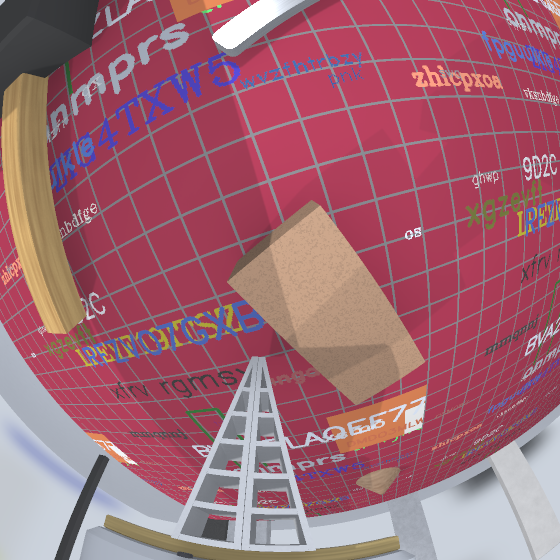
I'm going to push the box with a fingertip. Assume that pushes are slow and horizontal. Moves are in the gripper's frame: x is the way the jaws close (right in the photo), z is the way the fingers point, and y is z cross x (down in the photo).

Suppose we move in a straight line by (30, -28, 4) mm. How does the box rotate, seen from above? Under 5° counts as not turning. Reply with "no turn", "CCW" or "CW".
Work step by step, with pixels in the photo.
The push goes from (259, 366) to (322, 322).
In the photo, it goes mostly right.
The center of mass is at (339, 315). Projected to the push's height, it's at (337, 311).
The push's line passes through the center of mass.
Pushing right, through the center of mass, slides it with almost no turn.
Answer: no turn
